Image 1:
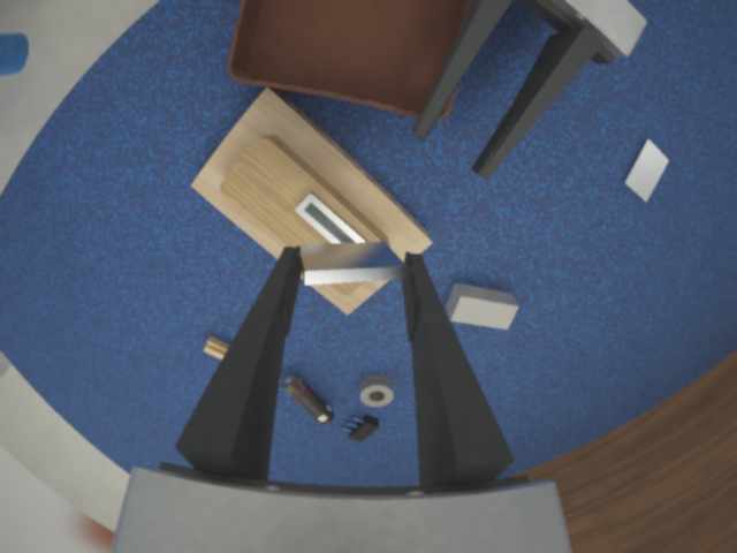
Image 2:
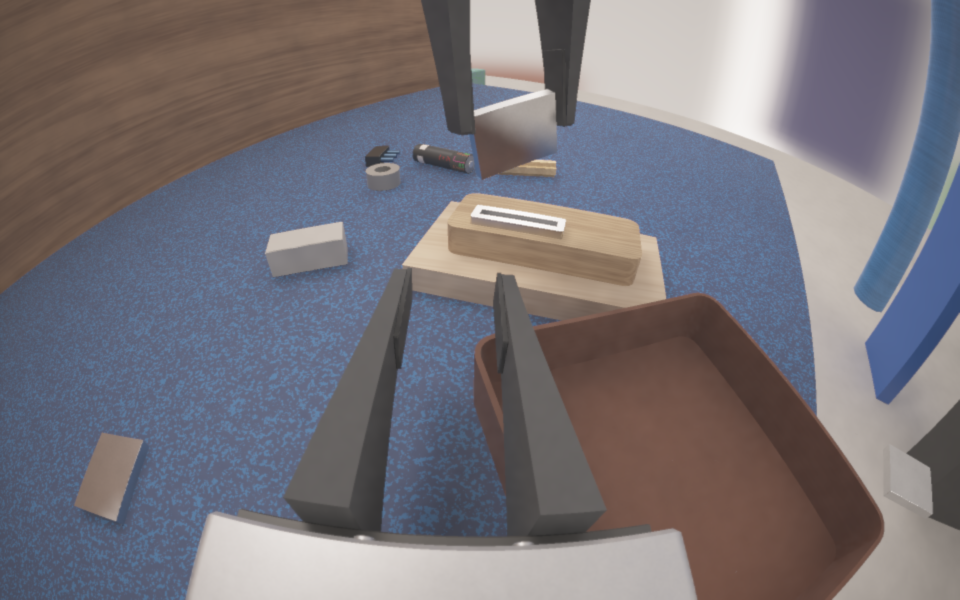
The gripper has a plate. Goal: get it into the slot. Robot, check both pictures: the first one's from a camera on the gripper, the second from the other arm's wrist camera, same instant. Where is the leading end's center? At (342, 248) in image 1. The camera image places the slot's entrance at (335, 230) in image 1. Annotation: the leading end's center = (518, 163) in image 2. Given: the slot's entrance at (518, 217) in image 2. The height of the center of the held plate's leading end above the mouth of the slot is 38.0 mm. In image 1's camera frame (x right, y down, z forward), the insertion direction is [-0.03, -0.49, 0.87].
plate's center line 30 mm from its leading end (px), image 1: (354, 269)
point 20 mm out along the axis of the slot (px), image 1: (332, 243)
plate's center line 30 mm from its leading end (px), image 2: (512, 113)
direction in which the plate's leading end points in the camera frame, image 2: [0.14, 0.62, 0.77]
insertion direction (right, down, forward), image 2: [-0.02, 0.77, 0.64]
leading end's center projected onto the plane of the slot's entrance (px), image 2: (513, 223)
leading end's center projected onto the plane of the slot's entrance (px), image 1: (345, 223)

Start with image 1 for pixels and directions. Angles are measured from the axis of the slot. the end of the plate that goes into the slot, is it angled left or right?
left

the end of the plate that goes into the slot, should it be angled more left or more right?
right

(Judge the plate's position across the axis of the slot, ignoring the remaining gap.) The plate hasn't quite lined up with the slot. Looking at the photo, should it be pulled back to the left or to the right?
It should be pulled back to the left.

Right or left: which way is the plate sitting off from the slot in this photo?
right

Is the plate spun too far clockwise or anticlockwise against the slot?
anticlockwise

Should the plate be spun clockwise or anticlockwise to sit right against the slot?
clockwise

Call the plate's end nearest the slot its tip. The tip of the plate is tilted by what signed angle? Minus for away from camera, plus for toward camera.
-8°

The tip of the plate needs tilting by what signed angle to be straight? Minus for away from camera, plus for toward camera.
+8°

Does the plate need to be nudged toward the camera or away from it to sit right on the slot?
Away from it
